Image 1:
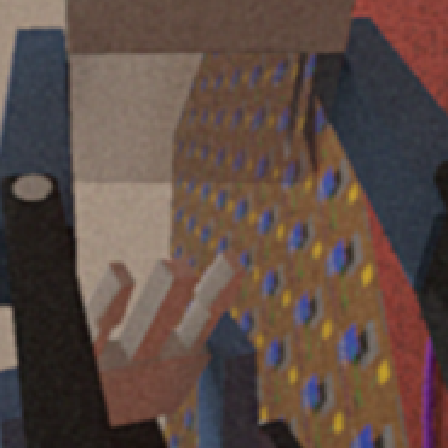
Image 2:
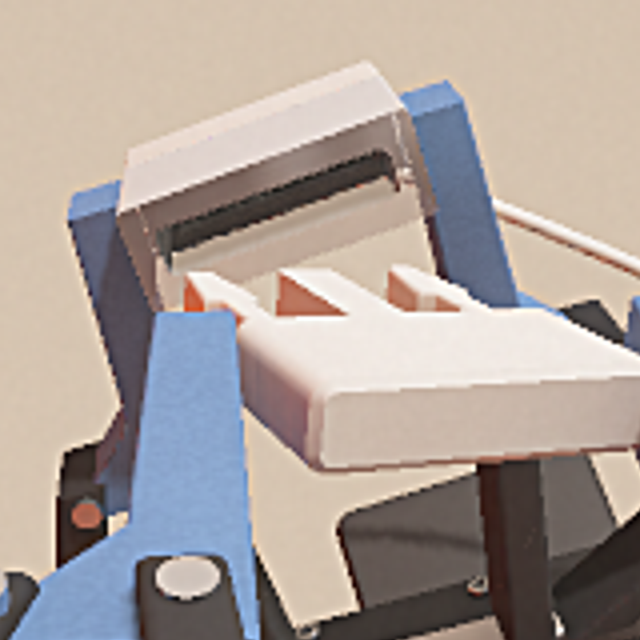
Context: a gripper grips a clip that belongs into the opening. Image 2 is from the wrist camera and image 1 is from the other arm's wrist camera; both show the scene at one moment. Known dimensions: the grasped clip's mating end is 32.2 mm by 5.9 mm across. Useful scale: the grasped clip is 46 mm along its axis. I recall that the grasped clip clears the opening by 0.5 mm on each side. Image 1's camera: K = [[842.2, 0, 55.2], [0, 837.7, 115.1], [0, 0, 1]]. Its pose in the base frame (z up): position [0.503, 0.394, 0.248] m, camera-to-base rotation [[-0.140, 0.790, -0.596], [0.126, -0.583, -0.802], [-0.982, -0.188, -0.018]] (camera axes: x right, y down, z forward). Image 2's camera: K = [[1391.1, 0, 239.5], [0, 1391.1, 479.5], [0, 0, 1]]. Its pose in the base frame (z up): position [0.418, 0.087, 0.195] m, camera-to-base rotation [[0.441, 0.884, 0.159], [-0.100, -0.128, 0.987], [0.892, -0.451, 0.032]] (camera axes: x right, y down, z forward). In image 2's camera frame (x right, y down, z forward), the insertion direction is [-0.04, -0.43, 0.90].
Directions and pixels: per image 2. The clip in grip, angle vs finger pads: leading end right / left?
left

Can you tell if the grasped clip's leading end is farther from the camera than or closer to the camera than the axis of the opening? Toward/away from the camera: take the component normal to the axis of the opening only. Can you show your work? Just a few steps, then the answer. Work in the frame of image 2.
Image 2: leading end at [300, 293], opening at [277, 213]
Image 1: leading end at [179, 267], opening at [188, 153]
Let g be the gap along the axis, d the offset away from image 2's camera, and s the offset to the right in image 2
s ≈ 0.5 mm
In image 2 it looks 9.7 mm out along the axis: 0.26 g + 0.97 d = 9.7
In image 1 it looks 21.7 mm out along the axis: 0.76 g + 0.63 d + 0.15 s = 21.7
Solving: g = 25.9 mm, d = 3.1 mm
So: farther

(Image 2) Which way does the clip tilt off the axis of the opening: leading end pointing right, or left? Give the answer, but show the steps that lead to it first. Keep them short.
Leading end at [300, 293]
30 mm back along its center line: [416, 368]
If it were straight, that would be at [324, 387]
The difference has a component of 94.7 px right
At about 10.14 px/mm, that's 94.7 / 10.14 = 9.3 mm
Its rear end leans asin(9.3 / 30) = 18° that way, so its leading end points left
So: left

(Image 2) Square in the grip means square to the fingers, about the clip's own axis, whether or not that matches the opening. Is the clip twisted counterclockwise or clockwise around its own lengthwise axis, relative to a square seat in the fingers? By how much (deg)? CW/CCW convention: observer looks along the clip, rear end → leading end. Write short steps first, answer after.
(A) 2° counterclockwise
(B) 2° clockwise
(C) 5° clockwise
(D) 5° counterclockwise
Across its leading end, its midline runs from [299, 317] to [302, 268]
Square in the fingers, that would run from [301, 317] to [300, 269]
So it's rolled about 5° clockwise
So: C

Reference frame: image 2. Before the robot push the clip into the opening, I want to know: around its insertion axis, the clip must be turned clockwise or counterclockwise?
Counterclockwise

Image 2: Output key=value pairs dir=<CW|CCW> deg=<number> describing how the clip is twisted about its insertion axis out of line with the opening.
dir=CW deg=24
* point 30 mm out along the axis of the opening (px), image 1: [178, 270]
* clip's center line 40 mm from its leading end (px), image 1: [112, 394]
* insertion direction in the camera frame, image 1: [-0.03, -0.79, -0.61]
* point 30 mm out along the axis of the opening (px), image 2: [293, 281]
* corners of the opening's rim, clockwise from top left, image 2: [152, 232], [387, 146], [402, 195], [170, 278]
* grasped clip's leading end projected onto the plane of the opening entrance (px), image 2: [285, 234]
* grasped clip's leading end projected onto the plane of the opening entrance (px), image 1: [189, 165]

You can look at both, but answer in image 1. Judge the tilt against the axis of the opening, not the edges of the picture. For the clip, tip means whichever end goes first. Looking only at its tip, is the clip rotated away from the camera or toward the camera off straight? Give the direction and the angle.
Away from the camera, 6°

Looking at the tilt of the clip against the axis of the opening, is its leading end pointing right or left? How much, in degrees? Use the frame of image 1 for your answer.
right, 17°

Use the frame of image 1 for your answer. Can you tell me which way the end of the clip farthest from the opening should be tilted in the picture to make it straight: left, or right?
Right
